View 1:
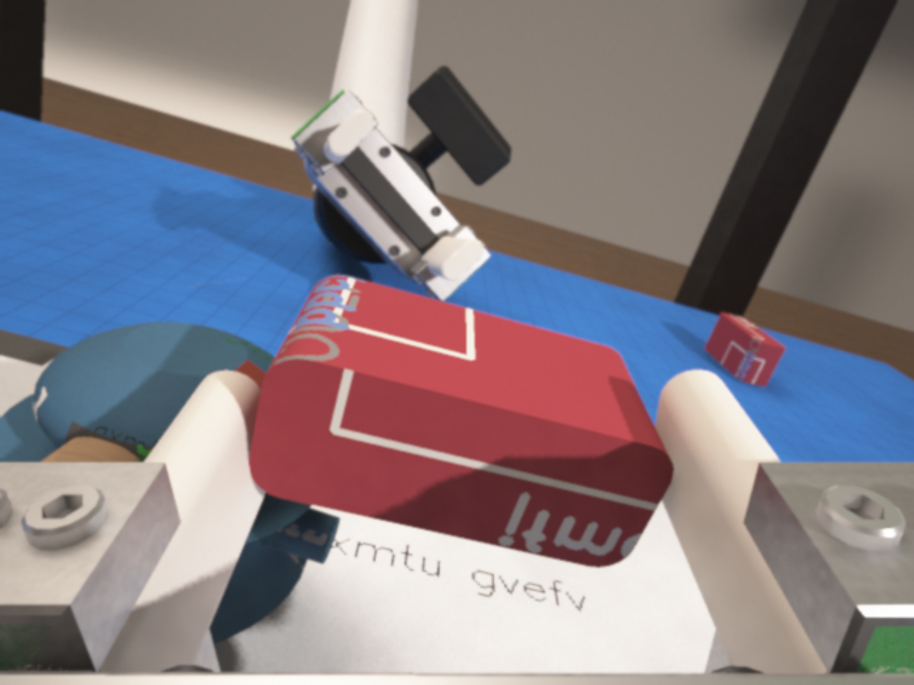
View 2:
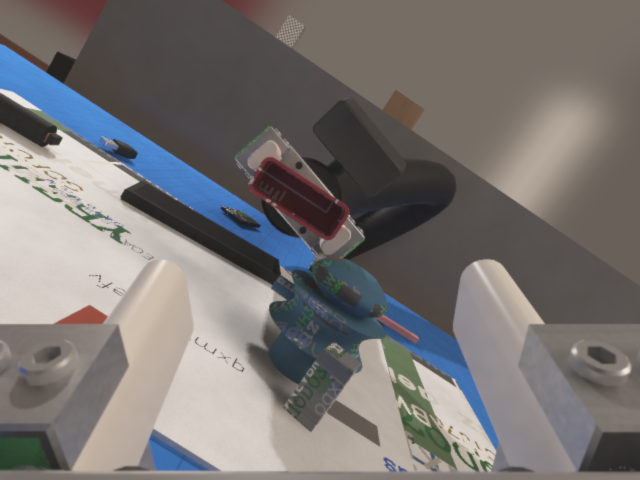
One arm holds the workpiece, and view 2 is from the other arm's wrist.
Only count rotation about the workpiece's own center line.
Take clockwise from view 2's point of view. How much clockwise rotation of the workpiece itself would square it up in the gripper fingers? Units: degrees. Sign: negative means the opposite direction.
+16

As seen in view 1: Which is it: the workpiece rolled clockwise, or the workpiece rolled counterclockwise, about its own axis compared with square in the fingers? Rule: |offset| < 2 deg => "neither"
clockwise

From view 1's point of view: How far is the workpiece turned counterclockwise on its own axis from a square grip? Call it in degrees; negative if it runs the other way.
-16
